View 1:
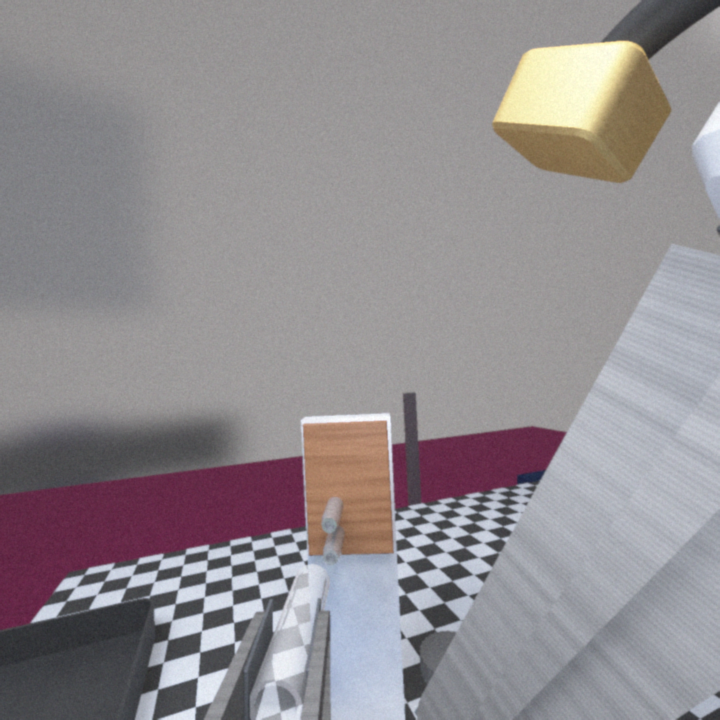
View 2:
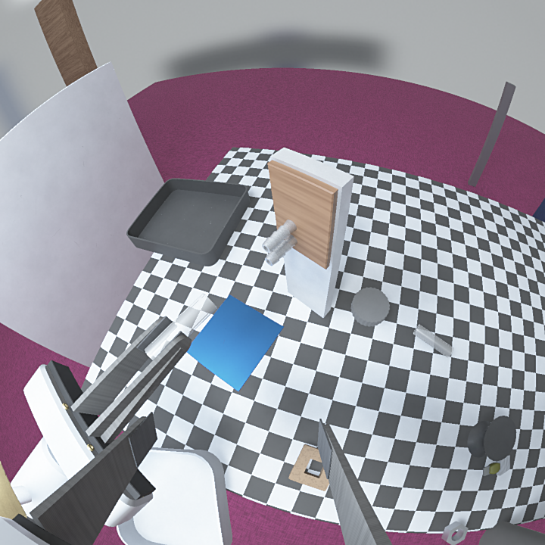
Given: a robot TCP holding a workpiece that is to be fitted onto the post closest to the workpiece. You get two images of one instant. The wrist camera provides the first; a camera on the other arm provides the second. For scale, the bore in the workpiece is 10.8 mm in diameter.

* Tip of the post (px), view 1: (329, 525)
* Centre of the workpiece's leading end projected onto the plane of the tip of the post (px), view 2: (266, 247)
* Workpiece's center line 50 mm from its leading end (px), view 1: (279, 693)
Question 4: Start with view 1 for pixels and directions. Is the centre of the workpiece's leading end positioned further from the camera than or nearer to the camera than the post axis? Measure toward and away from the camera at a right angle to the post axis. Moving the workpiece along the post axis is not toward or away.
Nearer
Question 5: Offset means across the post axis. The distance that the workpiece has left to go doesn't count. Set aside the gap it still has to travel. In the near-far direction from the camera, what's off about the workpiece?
It's too near the camera.
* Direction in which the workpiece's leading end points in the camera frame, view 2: [0.67, -0.66, 0.33]
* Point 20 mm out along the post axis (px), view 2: (246, 267)
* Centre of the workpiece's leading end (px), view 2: (210, 300)
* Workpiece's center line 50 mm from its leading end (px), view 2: (156, 353)
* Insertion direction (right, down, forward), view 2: [0.67, -0.66, 0.33]
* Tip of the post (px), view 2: (265, 248)
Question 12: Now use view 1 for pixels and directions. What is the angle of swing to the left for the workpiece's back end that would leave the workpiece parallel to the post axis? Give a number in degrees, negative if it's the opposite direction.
0
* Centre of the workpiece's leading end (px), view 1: (312, 581)
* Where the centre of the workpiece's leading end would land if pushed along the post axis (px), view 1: (330, 522)
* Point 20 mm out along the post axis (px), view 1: (323, 543)
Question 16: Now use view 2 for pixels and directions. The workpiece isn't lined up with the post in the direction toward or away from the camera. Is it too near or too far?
Too near
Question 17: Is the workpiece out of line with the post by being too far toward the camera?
Yes
